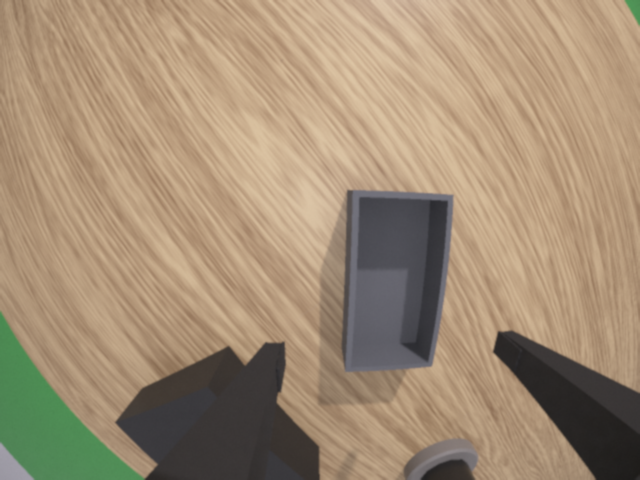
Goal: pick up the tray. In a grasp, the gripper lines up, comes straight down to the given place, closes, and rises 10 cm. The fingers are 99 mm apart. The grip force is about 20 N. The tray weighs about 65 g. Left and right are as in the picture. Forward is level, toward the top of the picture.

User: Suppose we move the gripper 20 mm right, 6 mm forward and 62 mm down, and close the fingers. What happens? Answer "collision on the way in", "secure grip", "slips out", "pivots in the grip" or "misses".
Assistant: misses
